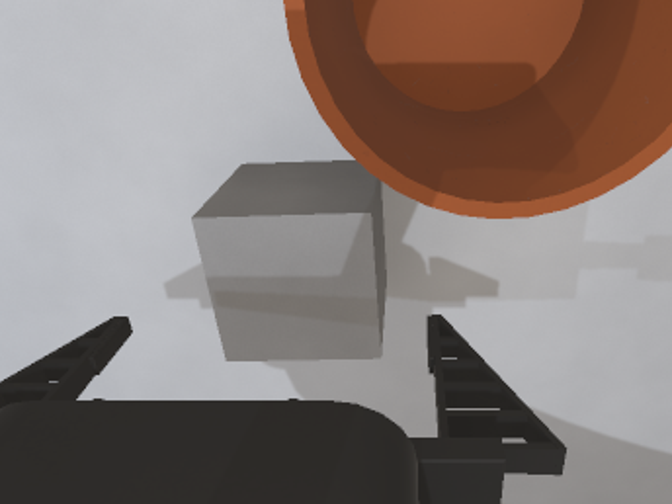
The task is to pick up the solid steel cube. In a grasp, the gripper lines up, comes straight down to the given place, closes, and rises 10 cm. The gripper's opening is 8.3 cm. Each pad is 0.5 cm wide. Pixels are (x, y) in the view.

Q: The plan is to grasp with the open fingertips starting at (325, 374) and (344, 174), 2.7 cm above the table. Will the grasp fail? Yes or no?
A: No
